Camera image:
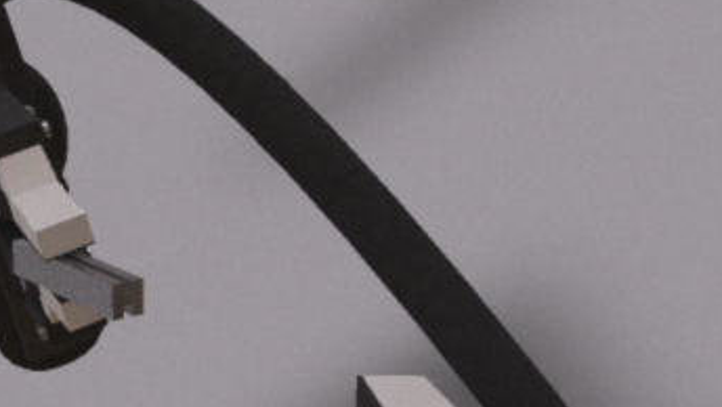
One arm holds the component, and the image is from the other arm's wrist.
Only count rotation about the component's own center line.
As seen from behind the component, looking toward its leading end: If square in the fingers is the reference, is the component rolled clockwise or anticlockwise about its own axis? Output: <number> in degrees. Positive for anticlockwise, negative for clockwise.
16

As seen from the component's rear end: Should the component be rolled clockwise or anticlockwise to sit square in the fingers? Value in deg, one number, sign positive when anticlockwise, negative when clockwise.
-16

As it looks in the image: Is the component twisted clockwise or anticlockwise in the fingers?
clockwise
